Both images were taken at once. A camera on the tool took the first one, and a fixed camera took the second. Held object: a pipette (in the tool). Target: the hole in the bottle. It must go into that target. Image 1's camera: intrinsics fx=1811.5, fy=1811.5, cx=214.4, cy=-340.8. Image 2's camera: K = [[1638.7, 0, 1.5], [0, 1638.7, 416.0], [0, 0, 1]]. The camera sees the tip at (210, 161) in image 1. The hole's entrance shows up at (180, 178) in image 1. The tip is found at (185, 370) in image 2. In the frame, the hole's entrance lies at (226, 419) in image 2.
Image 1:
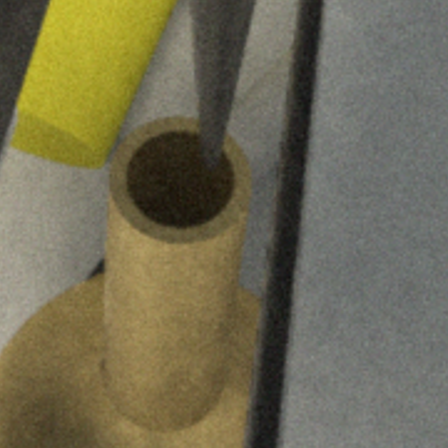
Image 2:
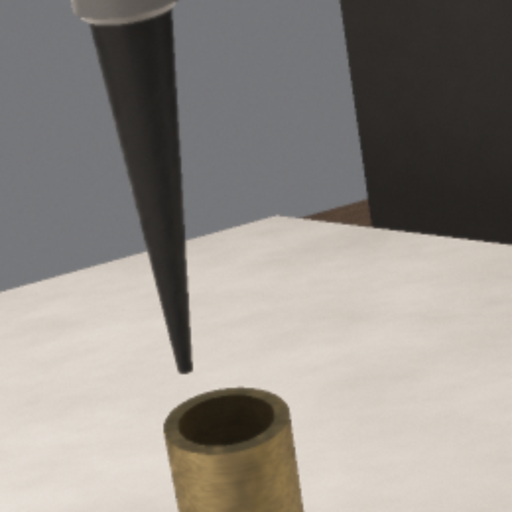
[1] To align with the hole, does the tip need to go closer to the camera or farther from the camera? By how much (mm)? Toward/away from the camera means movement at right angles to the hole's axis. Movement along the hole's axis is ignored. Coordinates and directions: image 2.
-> 0 mm
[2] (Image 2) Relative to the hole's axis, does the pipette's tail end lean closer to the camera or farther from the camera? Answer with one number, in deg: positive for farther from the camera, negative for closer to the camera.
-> 0
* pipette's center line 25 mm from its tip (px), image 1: (220, 29)
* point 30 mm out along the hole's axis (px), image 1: (192, 28)
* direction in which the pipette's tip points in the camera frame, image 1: [-0.04, 0.73, 0.68]
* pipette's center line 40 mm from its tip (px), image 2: (140, 77)
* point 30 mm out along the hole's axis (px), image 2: (192, 214)
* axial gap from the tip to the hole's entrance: 9 mm
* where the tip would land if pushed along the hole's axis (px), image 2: (195, 426)
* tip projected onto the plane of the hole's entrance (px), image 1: (206, 201)
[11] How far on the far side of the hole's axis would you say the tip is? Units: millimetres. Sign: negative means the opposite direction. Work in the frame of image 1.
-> -3
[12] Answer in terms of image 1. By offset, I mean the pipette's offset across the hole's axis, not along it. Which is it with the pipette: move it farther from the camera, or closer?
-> Move it farther from the camera, 3 mm.
